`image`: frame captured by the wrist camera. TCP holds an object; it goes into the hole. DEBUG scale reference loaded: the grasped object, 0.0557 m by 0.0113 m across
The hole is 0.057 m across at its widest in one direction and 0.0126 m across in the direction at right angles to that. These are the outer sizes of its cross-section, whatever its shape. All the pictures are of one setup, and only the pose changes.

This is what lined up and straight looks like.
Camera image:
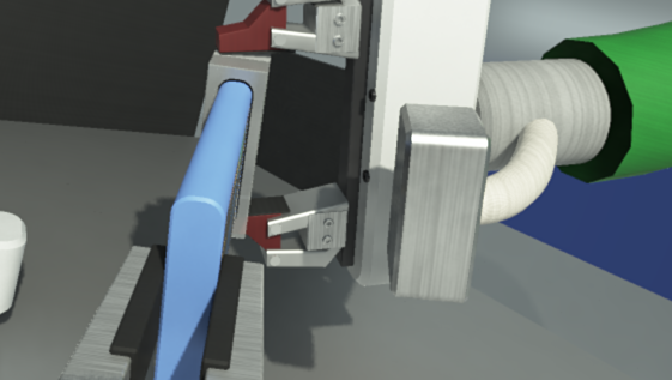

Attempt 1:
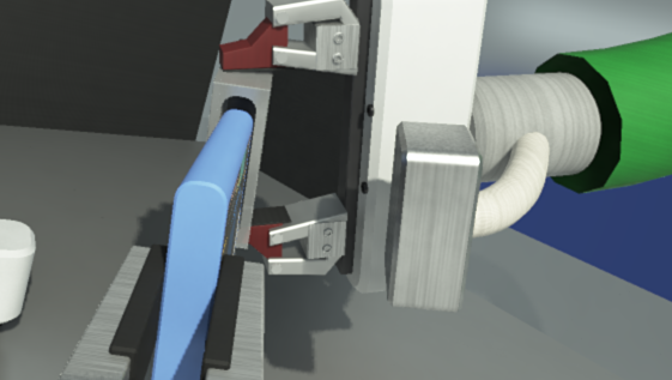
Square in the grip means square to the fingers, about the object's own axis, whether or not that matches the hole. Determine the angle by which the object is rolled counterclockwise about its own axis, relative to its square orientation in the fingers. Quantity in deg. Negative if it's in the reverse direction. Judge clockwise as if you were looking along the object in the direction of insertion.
-0.1
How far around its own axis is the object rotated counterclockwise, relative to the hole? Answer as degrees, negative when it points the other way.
0.0
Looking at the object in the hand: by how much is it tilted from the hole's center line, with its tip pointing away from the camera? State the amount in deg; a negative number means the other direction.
8.4
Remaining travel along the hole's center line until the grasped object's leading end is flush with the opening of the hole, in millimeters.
8 mm
